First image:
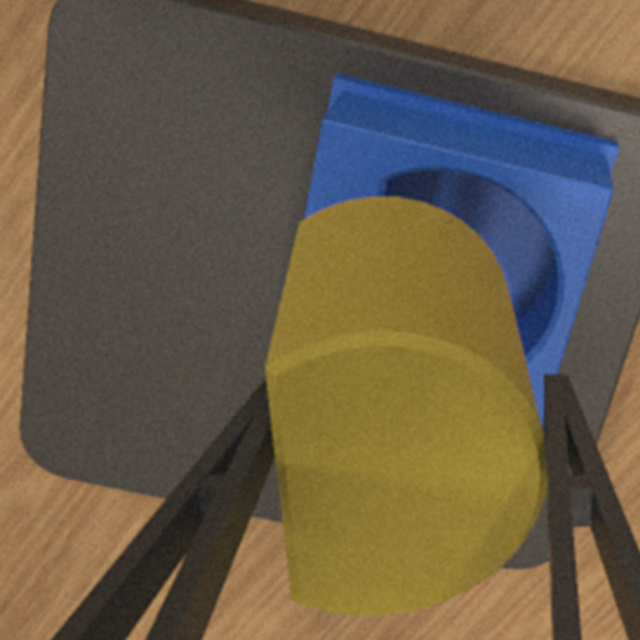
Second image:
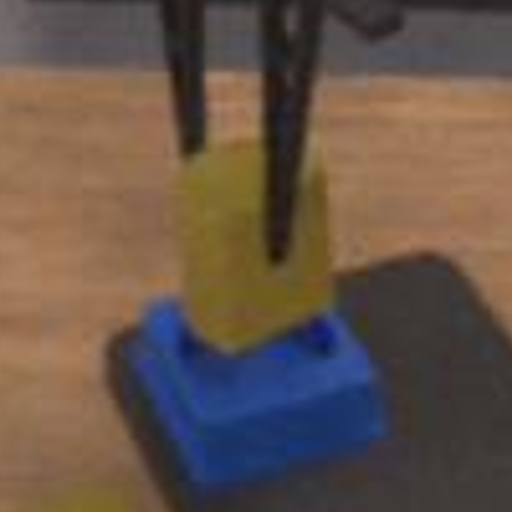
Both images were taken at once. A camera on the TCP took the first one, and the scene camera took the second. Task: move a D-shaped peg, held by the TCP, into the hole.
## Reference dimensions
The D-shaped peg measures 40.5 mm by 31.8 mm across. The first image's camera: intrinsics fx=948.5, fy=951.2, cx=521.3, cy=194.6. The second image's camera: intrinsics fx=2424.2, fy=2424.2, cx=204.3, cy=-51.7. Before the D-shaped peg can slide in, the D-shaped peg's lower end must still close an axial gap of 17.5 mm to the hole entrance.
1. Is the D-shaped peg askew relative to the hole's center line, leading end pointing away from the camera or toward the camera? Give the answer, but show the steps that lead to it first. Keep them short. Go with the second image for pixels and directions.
Leading end at (260, 312)
30 mm back along its center line: (253, 218)
If it were straight, that would be at (261, 225)
The difference has a component of 7.8 px away from the camera
At about 2.43 px/mm, that's 7.8 / 2.43 = 3.2 mm
Its tail end leans asin(3.2 / 30) = 6° that way, so its leading end points toward the camera
=> toward

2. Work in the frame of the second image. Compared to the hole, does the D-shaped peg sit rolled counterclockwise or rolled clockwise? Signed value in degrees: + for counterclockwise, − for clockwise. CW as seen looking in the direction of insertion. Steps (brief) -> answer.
Across its leading end, its midline runs from (203, 339) to (316, 285)
Matched to the hole, that would run from (195, 331) to (325, 293)
So it's rolled about 14° counterclockwise
=> +14

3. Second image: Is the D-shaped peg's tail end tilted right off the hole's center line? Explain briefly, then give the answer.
Leading end at (260, 312)
30 mm back along its center line: (253, 218)
If it were straight, that would be at (261, 225)
The difference has a component of 8.7 px left
At about 3.81 px/mm, that's 8.7 / 3.81 = 2.3 mm
Its tail end leans asin(2.3 / 30) = 4° that way, so its leading end points right
=> no

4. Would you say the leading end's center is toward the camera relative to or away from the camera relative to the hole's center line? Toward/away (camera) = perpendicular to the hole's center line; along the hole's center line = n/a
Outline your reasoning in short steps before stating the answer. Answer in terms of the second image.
The second image: leading end at (260, 312), hole at (256, 340)
The first image: leading end at (382, 312), hole at (438, 286)
Let g be the gap along the axis, d the offset away from the second image's camera, and s the offset to the right in the second image
s ≈ 1.0 mm
In the second image it looks 7.5 mm out along the axis: 0.74 g + 0.67 d = 7.5
In the first image it looks -7.8 mm across the axis (right is positive): 0.91 d - 0.42 s = -7.8
Solving: g = 17.5 mm, d = -8.1 mm
=> toward
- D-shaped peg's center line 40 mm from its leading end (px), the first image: (379, 471)
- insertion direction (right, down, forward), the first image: [0.01, -0.36, 0.93]
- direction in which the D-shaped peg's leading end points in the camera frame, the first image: [-0.12, -0.36, 0.92]
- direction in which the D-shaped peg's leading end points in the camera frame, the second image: [0.08, 0.89, 0.45]
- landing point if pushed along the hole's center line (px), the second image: (260, 360)
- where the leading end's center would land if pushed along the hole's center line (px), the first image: (396, 265)
